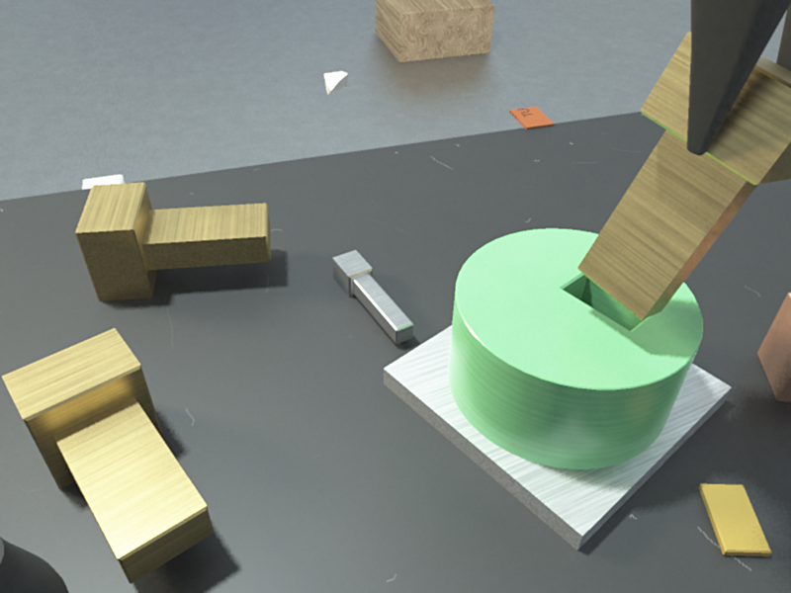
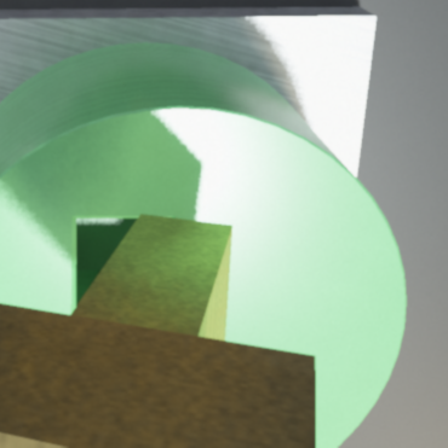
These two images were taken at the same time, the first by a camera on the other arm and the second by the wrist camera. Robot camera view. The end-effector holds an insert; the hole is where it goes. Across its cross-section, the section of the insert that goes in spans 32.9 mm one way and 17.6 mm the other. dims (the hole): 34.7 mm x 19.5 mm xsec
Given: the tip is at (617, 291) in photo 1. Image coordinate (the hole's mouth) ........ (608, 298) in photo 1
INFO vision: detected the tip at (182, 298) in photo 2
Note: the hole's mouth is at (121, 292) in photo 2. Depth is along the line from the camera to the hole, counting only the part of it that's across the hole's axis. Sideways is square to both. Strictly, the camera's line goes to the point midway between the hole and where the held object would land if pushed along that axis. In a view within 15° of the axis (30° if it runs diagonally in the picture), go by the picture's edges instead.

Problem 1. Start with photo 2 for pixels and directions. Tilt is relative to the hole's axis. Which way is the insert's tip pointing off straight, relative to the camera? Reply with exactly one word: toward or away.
away
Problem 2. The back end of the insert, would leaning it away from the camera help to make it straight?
Yes
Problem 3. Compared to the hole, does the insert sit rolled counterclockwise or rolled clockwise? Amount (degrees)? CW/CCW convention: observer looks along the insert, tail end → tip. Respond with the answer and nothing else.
0°
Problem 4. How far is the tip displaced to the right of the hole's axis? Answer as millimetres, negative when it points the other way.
11.8
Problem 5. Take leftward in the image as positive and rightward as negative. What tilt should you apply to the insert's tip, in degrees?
15°
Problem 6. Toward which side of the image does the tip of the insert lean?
Right
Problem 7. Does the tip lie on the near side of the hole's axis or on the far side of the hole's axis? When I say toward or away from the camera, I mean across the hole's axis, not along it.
Near side
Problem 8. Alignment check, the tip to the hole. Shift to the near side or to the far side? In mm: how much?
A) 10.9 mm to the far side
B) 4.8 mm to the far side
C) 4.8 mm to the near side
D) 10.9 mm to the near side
B
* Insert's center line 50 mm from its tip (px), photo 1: (692, 185)
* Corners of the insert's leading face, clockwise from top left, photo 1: (578, 270), (597, 265), (657, 312), (640, 319)
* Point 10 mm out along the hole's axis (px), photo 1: (614, 280)
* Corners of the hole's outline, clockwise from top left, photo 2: (76, 220), (169, 220), (162, 361), (74, 361)
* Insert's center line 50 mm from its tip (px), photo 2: (130, 428)
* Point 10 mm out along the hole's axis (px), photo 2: (126, 319)
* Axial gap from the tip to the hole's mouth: 14.4 mm
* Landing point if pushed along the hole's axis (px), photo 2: (170, 261)
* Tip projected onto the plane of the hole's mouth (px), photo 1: (609, 317)
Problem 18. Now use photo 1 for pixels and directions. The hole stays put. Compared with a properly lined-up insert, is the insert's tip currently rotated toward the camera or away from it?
The tip is rotated 13° toward the camera.
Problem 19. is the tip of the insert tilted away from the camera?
no
